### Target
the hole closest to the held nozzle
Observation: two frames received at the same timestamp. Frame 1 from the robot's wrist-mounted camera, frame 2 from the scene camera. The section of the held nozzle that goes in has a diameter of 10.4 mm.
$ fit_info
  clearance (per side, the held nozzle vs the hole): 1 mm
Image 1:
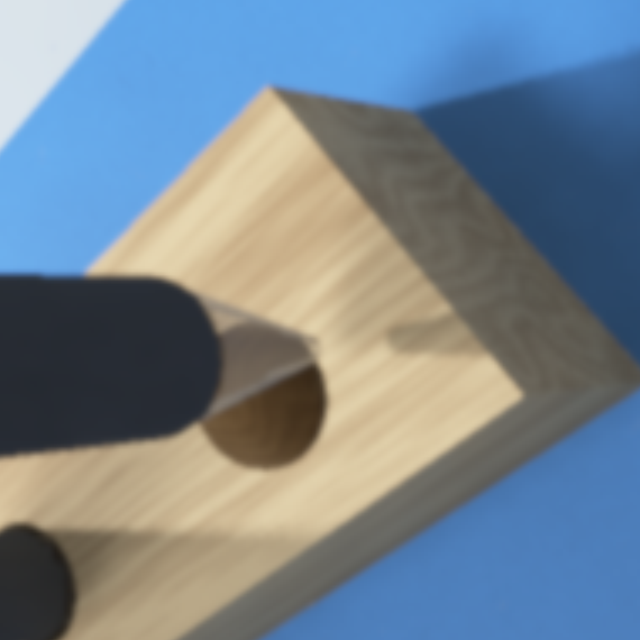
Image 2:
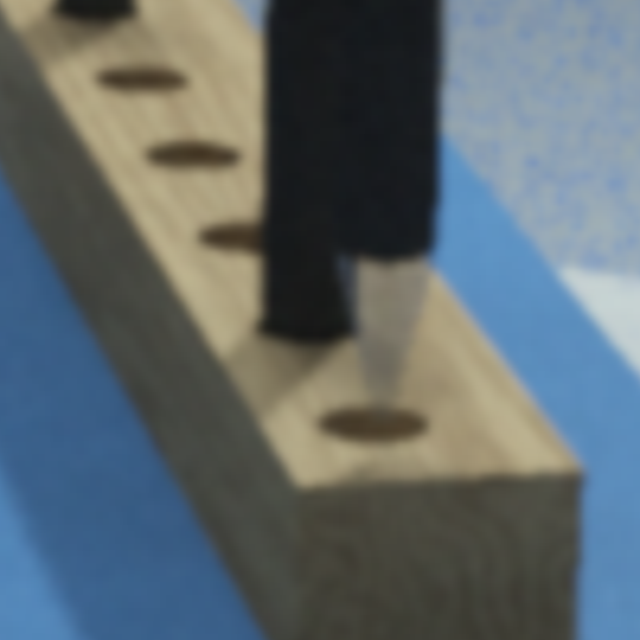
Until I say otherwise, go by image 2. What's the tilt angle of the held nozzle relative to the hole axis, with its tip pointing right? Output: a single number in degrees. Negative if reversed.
0
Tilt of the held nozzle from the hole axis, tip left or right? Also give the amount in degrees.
0 deg
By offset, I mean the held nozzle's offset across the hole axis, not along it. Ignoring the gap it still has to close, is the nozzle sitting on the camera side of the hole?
Yes
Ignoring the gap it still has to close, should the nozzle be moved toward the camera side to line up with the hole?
No
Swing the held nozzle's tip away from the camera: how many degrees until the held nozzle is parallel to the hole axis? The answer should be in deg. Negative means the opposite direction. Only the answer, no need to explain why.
0
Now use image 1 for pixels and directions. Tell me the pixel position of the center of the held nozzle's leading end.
(309, 348)
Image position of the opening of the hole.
(257, 395)
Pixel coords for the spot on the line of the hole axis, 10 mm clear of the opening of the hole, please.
(184, 402)
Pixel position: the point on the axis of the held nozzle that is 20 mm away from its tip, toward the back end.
(150, 357)
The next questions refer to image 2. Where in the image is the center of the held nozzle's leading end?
(382, 420)
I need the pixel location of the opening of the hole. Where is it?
(373, 424)
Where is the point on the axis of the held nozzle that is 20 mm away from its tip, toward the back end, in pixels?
(386, 243)
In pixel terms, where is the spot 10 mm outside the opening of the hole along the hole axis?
(375, 337)
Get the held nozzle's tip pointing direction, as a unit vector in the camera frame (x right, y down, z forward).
[-0.06, 0.92, 0.38]
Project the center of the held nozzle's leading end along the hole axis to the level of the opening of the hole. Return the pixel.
(381, 449)
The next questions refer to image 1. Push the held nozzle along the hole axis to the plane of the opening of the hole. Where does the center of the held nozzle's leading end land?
(332, 347)
